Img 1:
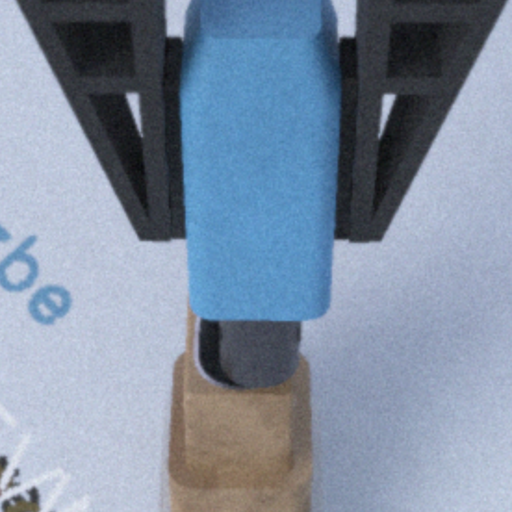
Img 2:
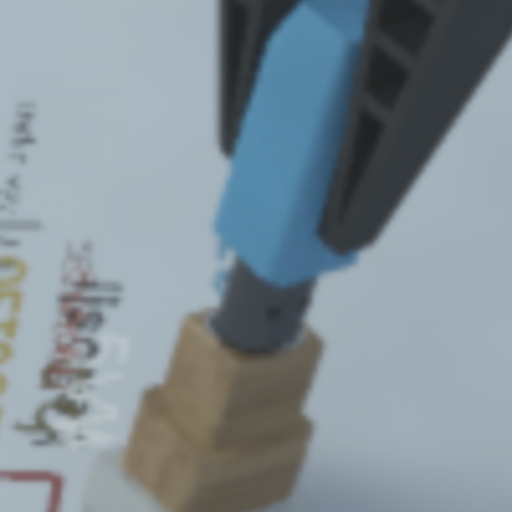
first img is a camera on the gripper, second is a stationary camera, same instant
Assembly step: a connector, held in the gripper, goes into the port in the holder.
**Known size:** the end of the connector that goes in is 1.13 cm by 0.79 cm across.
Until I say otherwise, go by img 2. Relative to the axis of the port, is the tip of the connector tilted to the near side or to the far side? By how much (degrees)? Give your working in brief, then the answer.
If it were straight, the connector would be seen about 56° from end-on
It's seen about 56° from end-on
Its rear end leans 56 - 56 = 0°
Final answer: 0°
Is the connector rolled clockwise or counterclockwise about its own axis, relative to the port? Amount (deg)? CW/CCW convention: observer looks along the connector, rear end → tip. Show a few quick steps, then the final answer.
Across its tip, its midline runs from (236, 308) to (278, 346)
Matched to the port, that would run from (236, 308) to (278, 346)
So it's rolled about 0°
Final answer: 0°
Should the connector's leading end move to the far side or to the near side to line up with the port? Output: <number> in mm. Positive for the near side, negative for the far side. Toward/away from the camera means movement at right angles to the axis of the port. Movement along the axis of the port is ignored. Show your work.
Img 2: tip at (257, 327), port at (255, 327)
Img 1: tip at (259, 344), port at (240, 340)
Let g be the gap along the axis, d the offset away from img 2's camera, and s the offset to the right in img 2
s ≈ 0.2 mm
In img 2 it looks 0.1 mm out along the axis: 0.83 g + 0.55 d = 0.1
In img 1 it looks 2.0 mm across the axis (right is positive): -0.62 d + 0.79 s = 2.0
Solving: g = 2.1 mm, d = -3.0 mm
Final answer: -3.0
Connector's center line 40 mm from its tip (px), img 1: (260, 38)
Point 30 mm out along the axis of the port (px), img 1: (238, 126)
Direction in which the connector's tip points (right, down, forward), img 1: [0.01, 0.73, 0.68]
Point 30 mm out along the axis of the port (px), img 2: (323, 121)
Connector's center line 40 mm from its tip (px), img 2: (348, 46)
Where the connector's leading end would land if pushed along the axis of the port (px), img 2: (252, 341)
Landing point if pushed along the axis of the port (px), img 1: (259, 357)
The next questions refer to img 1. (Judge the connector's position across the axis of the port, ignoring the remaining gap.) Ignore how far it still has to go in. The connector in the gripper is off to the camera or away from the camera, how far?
To the camera, 2.2 mm.
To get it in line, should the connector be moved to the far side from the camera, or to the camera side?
To the far side from the camera, 2.2 mm.
